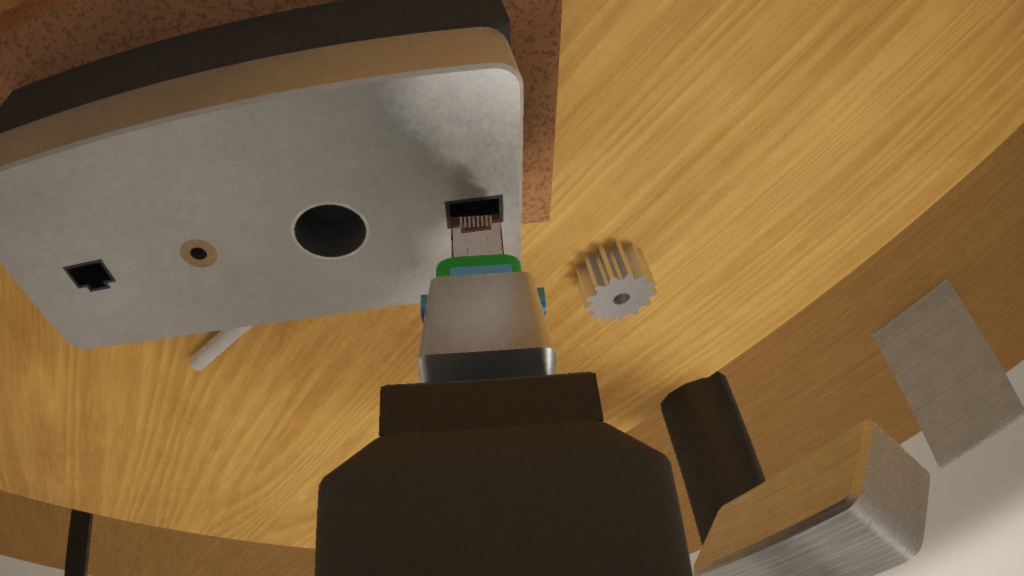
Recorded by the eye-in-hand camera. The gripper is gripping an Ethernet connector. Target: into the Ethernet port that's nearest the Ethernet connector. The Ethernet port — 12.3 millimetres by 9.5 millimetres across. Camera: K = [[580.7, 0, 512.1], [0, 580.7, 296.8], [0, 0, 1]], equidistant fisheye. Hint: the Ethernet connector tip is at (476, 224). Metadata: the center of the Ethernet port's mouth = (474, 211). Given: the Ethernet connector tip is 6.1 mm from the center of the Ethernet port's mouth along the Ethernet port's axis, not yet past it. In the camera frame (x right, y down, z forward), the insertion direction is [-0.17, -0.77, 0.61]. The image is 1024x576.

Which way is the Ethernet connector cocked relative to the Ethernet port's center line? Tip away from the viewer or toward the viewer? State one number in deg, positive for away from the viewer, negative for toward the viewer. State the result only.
-1
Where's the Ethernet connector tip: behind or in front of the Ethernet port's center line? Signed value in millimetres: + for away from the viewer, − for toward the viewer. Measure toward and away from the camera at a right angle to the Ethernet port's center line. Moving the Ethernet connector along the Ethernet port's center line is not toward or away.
-1
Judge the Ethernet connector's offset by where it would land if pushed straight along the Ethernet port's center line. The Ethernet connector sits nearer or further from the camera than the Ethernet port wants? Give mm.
Nearer, 1 mm.
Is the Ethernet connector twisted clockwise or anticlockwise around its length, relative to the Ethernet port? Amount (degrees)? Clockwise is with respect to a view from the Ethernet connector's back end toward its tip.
0°
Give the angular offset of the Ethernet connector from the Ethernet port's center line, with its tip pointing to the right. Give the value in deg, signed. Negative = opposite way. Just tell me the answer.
5
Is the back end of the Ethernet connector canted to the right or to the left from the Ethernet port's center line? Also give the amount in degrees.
5° left
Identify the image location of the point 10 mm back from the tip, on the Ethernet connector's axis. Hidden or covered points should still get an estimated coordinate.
(477, 255)
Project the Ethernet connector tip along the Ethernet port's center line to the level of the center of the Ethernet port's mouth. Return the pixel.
(472, 207)
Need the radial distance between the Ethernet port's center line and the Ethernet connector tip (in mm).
1
